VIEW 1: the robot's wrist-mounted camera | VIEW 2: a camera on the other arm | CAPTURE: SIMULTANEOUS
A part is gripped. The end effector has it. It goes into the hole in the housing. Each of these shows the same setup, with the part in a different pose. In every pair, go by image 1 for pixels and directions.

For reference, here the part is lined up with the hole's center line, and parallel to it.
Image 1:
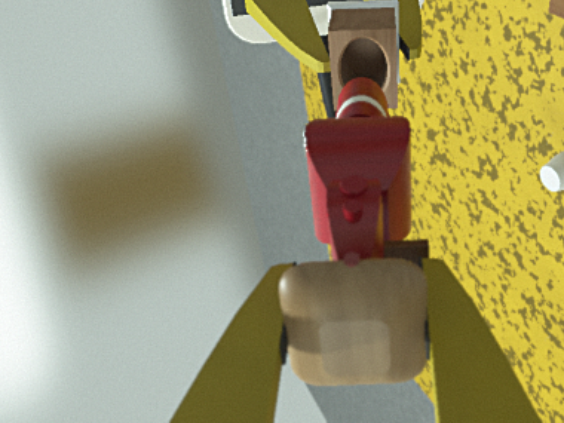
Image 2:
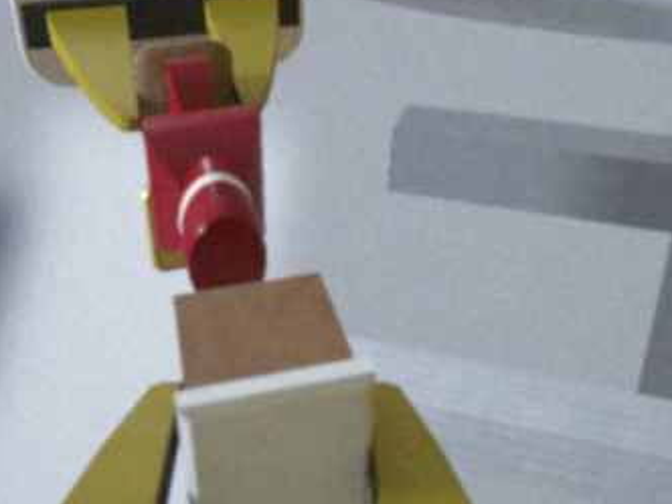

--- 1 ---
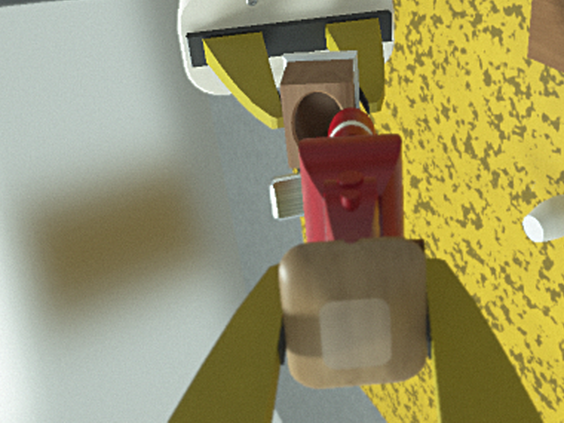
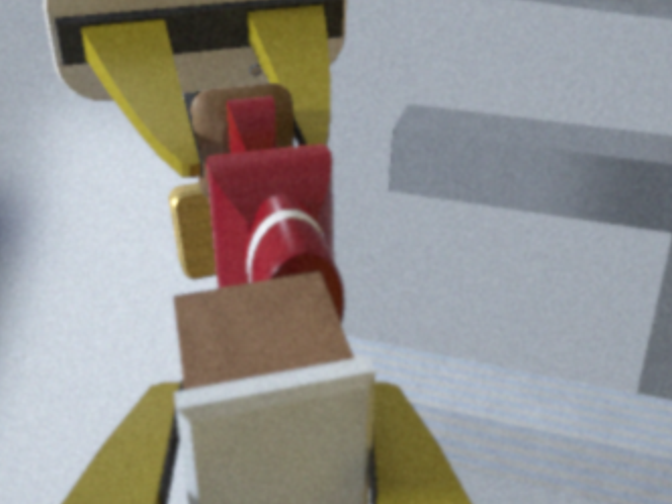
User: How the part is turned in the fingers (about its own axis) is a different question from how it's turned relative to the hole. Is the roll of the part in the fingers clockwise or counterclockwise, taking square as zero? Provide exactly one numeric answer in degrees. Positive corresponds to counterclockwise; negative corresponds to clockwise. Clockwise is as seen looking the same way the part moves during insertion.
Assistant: 0
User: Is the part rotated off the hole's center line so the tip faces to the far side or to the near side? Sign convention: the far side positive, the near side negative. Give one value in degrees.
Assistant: 6
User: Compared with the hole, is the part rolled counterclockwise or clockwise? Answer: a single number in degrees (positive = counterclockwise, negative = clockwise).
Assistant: 0
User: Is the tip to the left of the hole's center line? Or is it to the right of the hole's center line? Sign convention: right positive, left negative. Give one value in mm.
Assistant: 11.0
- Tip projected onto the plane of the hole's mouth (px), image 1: [352, 127]

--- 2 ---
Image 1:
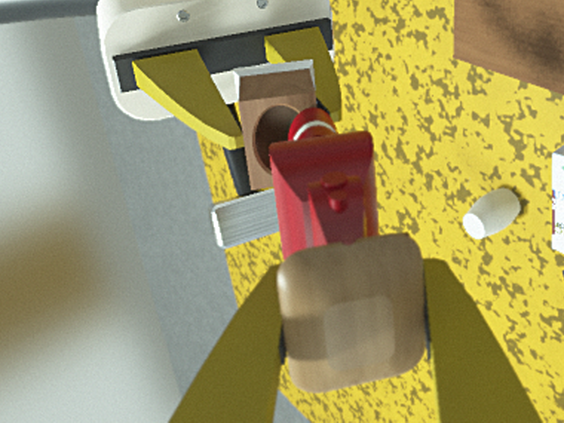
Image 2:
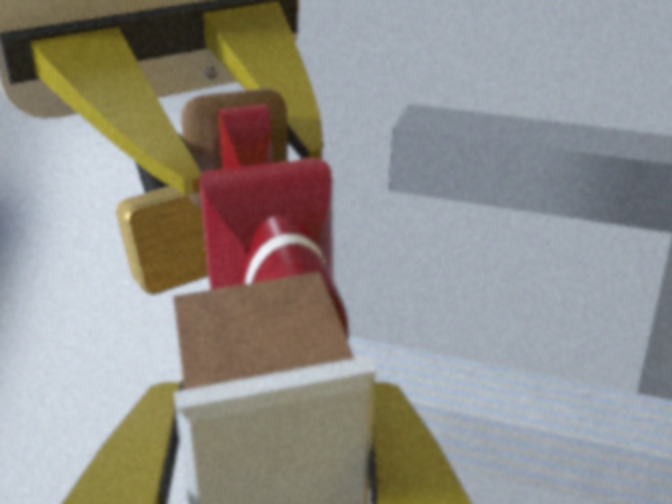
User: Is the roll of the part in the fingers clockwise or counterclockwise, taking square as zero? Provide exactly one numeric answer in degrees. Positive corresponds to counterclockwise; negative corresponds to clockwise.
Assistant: 1
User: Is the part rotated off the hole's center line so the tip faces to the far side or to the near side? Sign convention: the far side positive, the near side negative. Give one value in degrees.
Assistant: 4
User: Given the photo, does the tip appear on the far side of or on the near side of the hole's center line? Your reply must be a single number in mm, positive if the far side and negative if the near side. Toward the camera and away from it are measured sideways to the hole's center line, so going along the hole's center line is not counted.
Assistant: 1.1
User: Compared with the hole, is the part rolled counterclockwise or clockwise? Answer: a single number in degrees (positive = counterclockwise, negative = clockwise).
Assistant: 0
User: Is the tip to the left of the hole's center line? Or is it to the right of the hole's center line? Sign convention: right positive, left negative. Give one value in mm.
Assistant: 9.4
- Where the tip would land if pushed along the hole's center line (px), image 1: [313, 139]
